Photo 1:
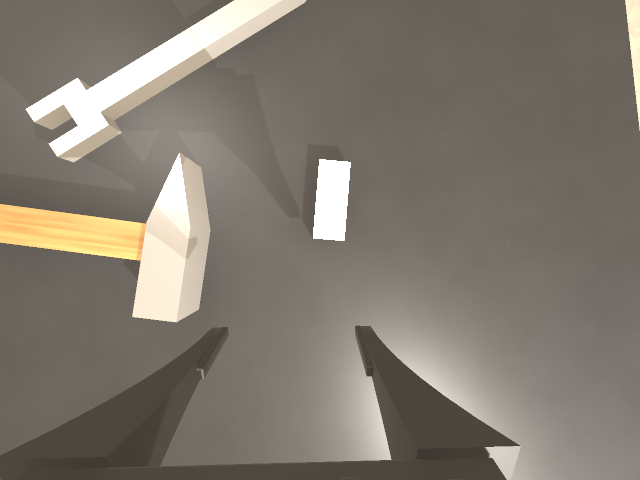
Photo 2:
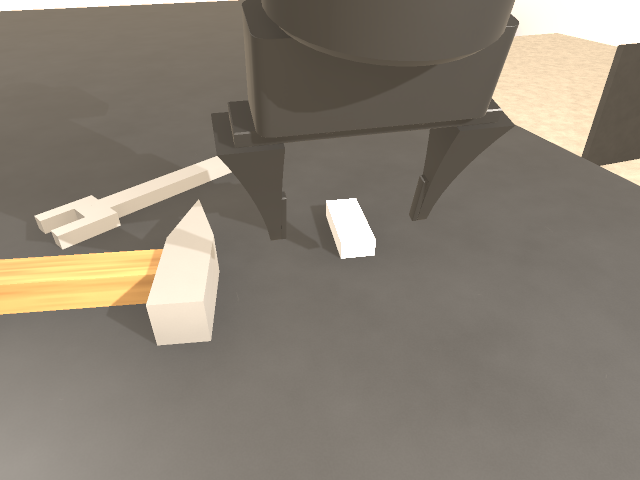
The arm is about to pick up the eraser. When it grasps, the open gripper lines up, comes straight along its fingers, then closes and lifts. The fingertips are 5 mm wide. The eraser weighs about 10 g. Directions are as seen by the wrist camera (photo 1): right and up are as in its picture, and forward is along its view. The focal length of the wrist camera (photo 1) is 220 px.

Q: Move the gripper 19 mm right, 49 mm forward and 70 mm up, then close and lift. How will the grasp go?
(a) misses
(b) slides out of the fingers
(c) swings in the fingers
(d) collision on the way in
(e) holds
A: e

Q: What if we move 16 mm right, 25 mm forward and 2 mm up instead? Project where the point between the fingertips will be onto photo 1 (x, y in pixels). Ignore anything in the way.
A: (325, 309)

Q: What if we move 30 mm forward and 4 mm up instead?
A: (298, 303)

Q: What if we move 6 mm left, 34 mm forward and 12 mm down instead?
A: (290, 326)

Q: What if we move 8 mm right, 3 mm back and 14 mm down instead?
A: (307, 363)
